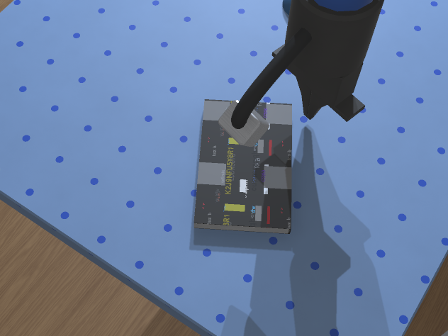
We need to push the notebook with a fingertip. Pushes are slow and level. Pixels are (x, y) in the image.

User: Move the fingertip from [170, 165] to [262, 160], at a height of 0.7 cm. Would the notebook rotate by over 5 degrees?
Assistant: No.
